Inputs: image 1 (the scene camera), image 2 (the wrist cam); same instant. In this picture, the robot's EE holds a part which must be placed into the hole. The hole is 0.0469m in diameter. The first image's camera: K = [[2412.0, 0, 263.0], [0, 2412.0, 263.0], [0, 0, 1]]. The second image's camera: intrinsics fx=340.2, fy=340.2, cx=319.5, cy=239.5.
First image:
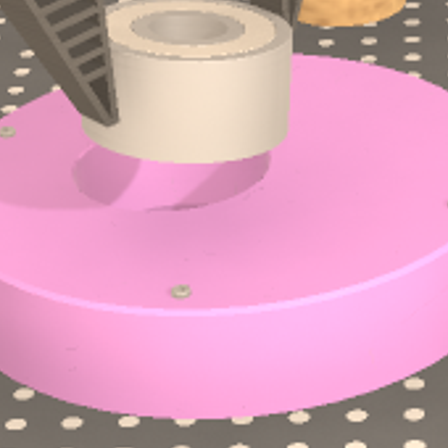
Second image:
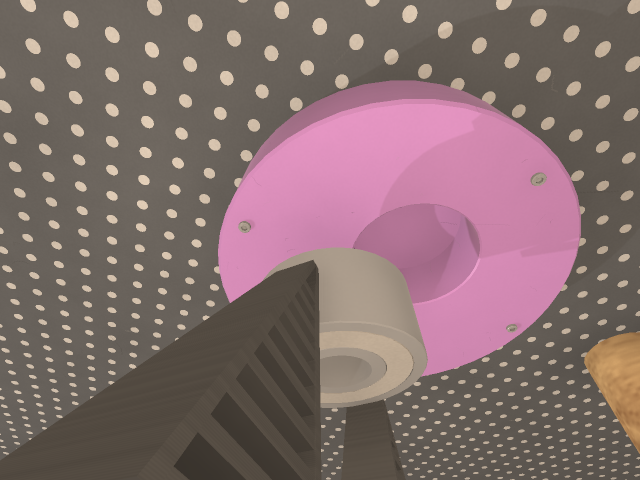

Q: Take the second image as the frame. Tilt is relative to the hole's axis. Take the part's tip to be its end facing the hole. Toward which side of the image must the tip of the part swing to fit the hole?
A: Right
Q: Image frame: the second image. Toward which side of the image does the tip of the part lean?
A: Left
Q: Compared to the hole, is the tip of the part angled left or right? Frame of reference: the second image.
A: Left.
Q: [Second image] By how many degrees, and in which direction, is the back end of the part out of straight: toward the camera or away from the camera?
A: 8°, away from the camera
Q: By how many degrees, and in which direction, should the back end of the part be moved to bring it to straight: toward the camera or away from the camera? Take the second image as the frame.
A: 8°, toward the camera
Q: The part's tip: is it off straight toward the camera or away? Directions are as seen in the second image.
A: Toward, by 8°.
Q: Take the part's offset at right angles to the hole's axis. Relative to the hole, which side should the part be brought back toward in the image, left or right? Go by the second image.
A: Right
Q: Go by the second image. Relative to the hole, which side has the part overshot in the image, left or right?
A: Left
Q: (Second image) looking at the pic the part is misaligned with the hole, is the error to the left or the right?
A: to the left
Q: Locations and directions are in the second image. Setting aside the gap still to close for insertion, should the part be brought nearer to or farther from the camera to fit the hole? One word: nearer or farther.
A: farther
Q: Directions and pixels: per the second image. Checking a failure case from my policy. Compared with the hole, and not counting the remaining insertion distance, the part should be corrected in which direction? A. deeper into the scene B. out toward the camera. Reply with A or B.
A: A
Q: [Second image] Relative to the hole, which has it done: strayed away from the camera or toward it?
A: toward
